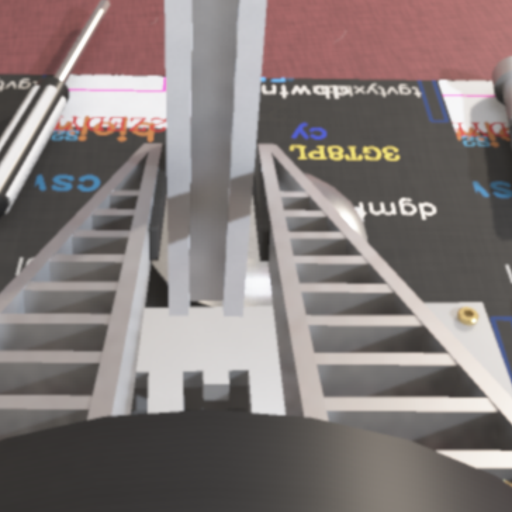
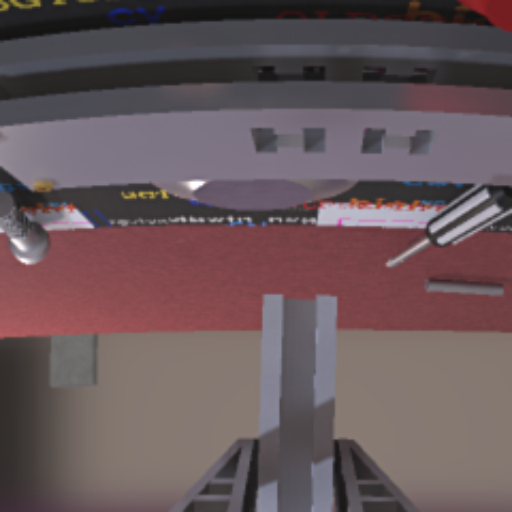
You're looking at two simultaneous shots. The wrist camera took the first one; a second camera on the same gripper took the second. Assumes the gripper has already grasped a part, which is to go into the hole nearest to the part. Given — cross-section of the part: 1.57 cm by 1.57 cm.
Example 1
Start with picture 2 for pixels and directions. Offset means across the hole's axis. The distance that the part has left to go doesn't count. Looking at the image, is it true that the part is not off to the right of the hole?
No

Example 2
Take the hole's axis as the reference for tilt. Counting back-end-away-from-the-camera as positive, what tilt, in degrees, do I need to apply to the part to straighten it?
3 degrees

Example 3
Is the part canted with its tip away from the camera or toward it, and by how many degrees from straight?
Tip away from the camera, 3°
